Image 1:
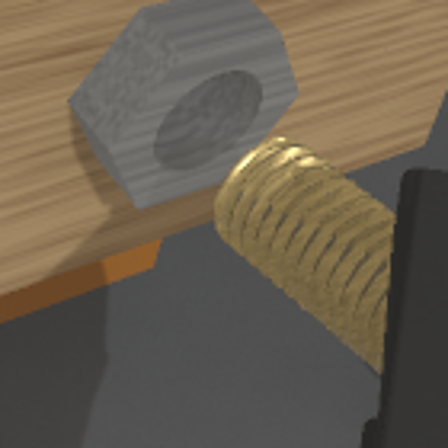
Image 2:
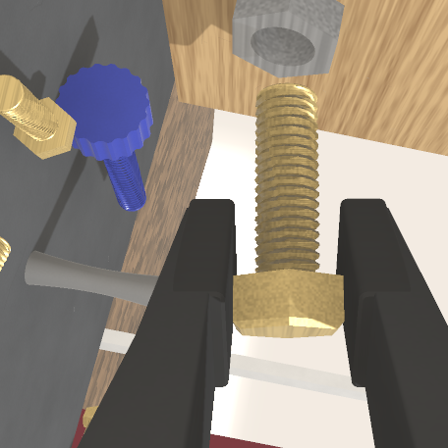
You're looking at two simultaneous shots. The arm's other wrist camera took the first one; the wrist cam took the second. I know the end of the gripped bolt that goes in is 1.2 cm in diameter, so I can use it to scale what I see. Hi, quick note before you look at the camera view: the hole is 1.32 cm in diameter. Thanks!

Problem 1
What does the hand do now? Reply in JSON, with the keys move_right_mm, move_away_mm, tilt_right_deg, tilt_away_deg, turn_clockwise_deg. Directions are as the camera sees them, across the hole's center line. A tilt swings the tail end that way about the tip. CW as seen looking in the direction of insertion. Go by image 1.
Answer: {"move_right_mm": 0.5, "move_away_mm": 4.1, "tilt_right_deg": -7, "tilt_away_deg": 8, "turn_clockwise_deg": 0}
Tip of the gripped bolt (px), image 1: (260, 188)
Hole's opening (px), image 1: (209, 121)
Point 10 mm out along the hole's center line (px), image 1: (265, 185)
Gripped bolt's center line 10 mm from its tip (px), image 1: (327, 242)
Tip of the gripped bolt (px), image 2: (286, 97)
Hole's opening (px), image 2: (282, 47)
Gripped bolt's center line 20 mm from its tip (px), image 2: (287, 196)
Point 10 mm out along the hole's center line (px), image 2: (273, 91)
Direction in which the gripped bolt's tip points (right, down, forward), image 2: [0.00, -0.97, 0.22]
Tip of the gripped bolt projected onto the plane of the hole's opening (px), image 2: (297, 41)
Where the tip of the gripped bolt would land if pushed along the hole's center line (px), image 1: (190, 108)

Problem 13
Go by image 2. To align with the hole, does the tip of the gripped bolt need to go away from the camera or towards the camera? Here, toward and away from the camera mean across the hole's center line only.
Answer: Away

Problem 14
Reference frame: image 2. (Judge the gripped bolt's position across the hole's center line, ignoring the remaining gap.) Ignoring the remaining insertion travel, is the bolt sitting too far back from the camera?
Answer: No.
